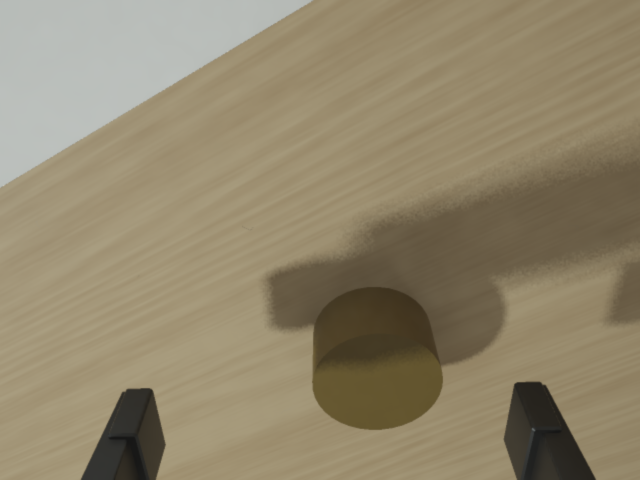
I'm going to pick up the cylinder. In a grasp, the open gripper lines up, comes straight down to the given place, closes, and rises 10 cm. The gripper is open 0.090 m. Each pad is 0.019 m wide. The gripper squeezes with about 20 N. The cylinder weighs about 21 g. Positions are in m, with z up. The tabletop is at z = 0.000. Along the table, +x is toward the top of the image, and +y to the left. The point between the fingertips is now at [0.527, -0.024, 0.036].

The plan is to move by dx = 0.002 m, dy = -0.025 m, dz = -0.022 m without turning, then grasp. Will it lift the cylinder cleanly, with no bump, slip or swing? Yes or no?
Yes

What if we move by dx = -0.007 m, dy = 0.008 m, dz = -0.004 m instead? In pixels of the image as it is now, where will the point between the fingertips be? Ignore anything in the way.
[302, 419]

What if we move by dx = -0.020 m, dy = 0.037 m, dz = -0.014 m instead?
[206, 427]

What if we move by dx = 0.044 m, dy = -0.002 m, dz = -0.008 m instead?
[345, 254]
